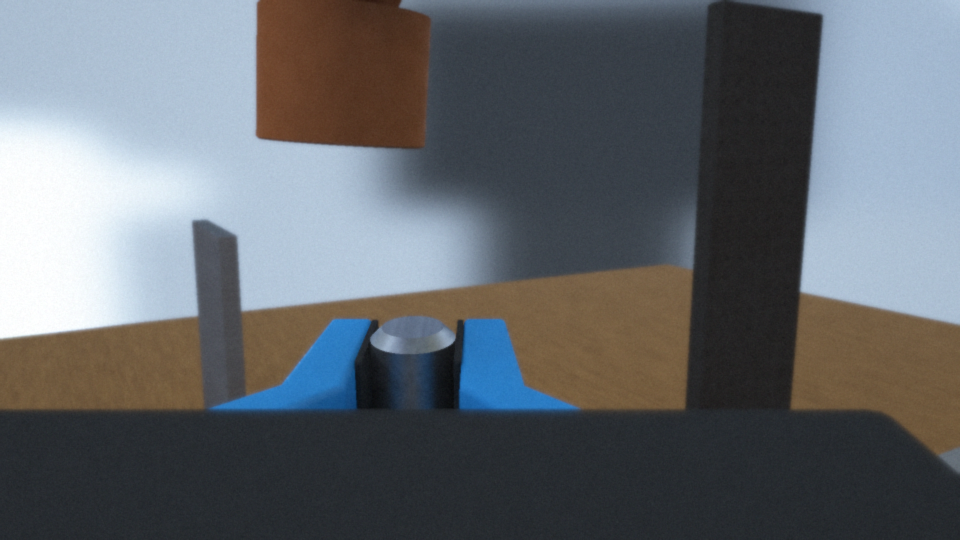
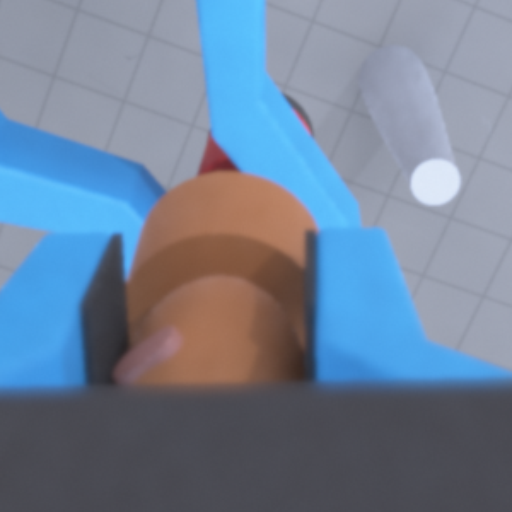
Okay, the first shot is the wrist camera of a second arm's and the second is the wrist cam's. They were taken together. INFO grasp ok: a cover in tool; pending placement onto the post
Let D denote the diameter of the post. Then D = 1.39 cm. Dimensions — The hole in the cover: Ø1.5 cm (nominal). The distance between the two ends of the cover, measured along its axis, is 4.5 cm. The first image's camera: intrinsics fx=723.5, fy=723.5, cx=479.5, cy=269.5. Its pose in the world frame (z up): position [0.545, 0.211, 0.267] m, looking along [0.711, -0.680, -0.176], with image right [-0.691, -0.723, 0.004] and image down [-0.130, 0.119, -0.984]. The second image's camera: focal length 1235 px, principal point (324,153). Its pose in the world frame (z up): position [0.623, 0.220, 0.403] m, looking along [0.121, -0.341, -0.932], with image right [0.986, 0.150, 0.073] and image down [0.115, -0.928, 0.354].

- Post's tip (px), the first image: (412,326)
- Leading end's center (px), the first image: (342,143)
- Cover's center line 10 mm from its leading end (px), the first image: (344,67)
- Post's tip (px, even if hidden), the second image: (243,263)
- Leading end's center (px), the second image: (230,256)
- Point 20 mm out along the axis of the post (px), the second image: (235,317)
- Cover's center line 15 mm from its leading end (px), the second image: (223,317)
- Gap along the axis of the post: 31 mm
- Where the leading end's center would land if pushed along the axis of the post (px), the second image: (244,182)
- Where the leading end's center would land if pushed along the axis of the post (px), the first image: (353,349)

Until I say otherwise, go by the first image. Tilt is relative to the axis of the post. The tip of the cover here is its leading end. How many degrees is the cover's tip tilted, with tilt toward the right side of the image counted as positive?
-4°

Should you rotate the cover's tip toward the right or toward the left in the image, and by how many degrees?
Toward the right, 4°

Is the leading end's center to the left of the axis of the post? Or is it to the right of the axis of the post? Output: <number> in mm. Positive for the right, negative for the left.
-9

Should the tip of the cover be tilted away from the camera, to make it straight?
Yes

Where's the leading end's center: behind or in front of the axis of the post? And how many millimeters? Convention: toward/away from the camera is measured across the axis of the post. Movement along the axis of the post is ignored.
8 mm in front

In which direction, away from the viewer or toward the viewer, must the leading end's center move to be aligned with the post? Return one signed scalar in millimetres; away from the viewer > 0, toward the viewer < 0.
8

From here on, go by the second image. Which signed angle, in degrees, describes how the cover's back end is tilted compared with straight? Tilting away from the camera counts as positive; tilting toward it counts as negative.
+6°

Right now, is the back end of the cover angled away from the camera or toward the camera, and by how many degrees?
Away from the camera, 6 degrees

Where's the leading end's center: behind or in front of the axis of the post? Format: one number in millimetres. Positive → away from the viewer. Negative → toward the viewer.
-12
